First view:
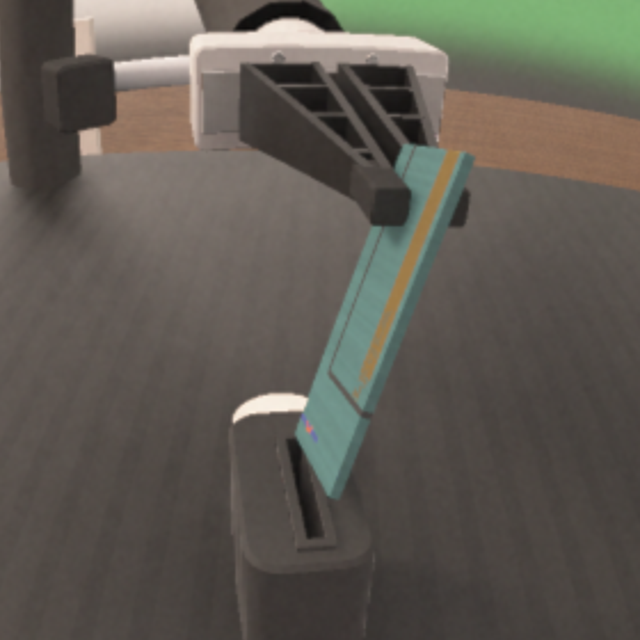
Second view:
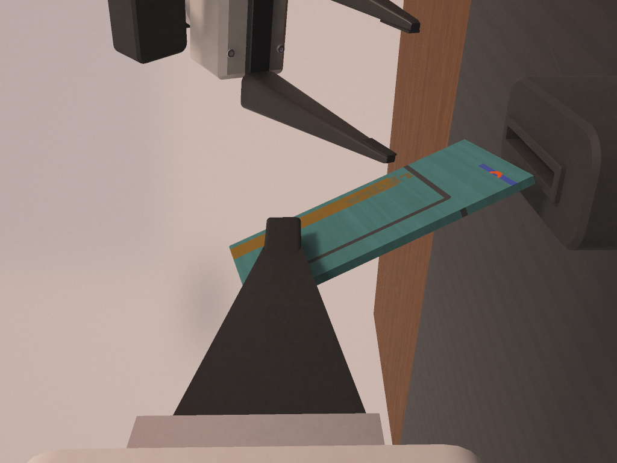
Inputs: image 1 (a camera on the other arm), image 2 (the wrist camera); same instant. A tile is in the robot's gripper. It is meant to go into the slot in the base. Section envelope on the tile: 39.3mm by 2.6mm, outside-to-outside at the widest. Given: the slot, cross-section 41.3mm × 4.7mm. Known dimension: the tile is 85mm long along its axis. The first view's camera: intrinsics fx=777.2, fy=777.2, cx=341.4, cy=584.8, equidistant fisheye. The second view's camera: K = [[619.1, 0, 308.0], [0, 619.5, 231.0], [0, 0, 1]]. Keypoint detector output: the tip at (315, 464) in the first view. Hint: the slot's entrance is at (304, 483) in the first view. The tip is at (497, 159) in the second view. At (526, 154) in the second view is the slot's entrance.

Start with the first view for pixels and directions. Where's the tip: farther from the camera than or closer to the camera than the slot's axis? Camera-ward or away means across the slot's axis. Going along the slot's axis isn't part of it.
closer
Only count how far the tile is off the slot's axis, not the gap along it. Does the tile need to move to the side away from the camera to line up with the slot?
Yes
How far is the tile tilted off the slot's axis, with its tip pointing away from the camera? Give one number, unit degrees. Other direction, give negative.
-18
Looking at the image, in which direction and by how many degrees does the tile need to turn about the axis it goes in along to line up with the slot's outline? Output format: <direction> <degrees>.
clockwise 2
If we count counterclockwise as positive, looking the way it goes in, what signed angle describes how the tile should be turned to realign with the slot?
-2°
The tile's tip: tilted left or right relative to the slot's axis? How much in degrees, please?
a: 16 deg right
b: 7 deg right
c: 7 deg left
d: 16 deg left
d
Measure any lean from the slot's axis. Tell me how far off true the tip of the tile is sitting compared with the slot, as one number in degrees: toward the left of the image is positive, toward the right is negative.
16°
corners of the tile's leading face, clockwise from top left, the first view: (294, 434), (303, 436), (338, 500), (328, 498)
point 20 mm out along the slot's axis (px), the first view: (306, 422)
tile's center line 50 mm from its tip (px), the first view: (384, 282)
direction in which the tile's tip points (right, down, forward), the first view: [-0.34, 0.82, 0.46]
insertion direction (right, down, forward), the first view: [-0.06, 0.67, 0.74]
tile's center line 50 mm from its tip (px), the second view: (348, 227)
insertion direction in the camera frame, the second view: [1.00, -0.01, 0.02]
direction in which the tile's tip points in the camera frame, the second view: [0.91, -0.41, 0.08]
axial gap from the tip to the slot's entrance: 8 mm
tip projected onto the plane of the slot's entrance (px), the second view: (523, 159)
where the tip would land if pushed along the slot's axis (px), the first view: (313, 488)
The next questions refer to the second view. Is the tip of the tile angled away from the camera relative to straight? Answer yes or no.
yes
